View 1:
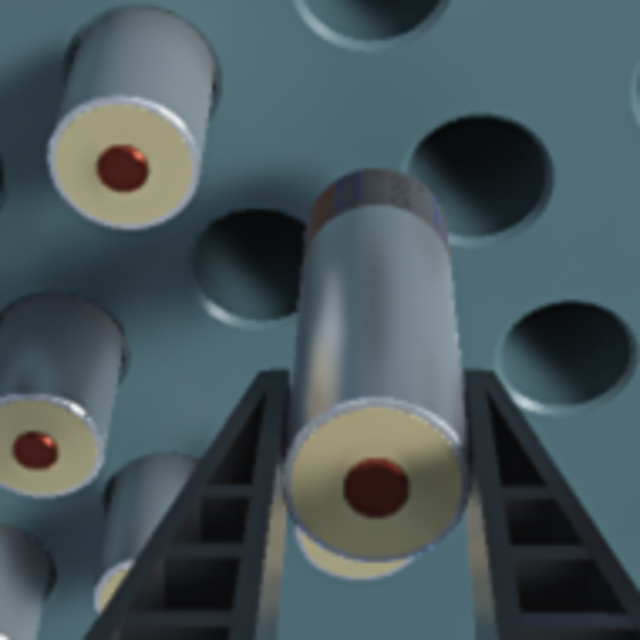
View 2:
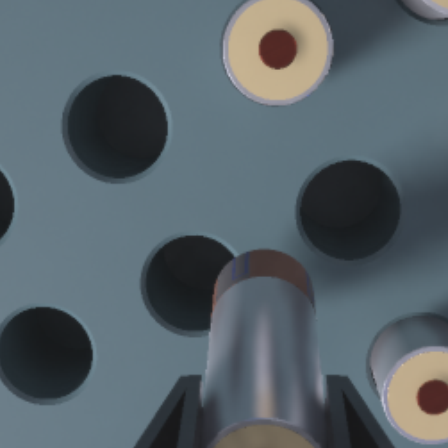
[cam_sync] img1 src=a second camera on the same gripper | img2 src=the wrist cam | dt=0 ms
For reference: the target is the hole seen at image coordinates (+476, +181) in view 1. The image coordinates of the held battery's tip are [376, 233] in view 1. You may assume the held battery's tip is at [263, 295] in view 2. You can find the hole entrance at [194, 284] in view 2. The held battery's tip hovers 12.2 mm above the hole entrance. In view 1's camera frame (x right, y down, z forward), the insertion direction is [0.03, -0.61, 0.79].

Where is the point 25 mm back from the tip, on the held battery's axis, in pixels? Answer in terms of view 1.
[376, 313]
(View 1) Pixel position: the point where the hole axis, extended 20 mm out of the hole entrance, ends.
[484, 264]
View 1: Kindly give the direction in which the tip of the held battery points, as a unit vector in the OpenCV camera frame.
[0.04, -0.45, 0.89]
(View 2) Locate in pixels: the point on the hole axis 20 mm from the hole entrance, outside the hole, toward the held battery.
[187, 306]
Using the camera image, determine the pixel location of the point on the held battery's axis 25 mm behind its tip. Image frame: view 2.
[263, 353]
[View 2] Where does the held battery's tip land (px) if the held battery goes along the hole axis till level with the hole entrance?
[264, 282]
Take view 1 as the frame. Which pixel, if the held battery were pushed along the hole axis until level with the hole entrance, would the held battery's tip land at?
[375, 185]
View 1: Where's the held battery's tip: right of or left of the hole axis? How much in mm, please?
Left, 14 mm
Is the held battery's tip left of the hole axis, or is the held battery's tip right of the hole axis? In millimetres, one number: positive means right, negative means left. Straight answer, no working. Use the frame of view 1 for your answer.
-14
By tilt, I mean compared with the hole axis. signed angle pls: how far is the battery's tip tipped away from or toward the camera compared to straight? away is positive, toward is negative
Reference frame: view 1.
+11°
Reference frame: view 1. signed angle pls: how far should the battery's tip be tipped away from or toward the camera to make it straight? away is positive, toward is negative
-11°
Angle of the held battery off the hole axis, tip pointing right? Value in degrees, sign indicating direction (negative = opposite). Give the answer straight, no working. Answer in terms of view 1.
0
